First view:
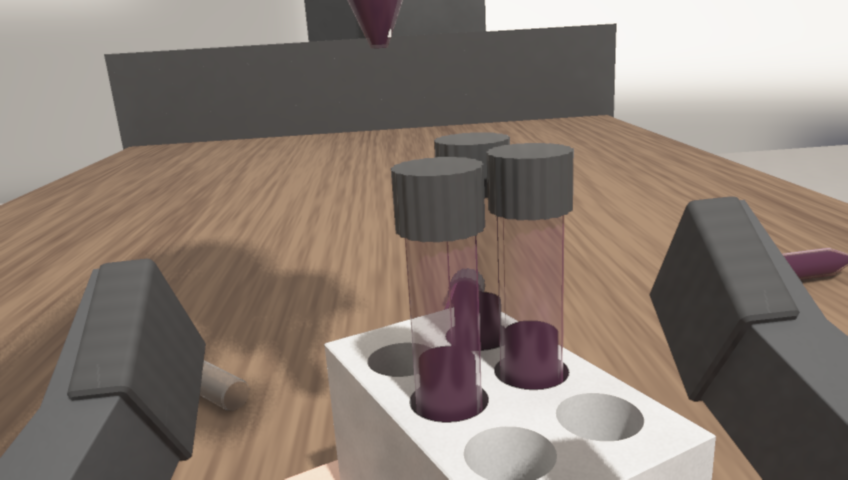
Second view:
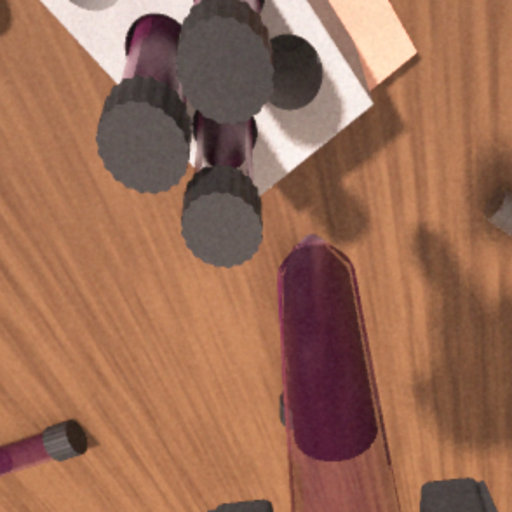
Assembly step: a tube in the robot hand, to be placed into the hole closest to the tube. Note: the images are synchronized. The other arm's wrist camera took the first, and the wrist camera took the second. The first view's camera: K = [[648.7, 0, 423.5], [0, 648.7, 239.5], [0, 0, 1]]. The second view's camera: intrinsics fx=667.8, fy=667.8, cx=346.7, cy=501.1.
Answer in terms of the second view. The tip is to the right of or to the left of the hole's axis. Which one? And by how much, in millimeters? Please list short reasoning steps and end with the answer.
Tip at (311, 242), hole at (289, 73)
Gap along the axis ≈ 86.1 mm
Pushed straight in, it lands at (292, 89)
Its miss has a component of 1.4 px to the right
Scale that way ≈ 3.31 px/mm
Offset = 1.4 / 3.31 = 0.4 mm
Answer: right, 0.4 mm
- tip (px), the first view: (379, 48)
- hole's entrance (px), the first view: (402, 358)
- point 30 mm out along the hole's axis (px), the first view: (395, 261)
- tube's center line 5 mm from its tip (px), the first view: (377, 27)
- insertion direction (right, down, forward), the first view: [0.06, 0.95, 0.31]
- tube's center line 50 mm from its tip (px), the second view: (330, 392)
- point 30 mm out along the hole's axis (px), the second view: (294, 115)
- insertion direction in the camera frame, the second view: [-0.10, -0.78, 0.62]
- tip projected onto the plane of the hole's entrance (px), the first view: (402, 351)
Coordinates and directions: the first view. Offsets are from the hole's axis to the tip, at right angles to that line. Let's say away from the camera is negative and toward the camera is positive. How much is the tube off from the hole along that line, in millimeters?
-4.5 mm
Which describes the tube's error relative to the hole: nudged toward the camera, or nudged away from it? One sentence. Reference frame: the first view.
It's nudged away from the camera.
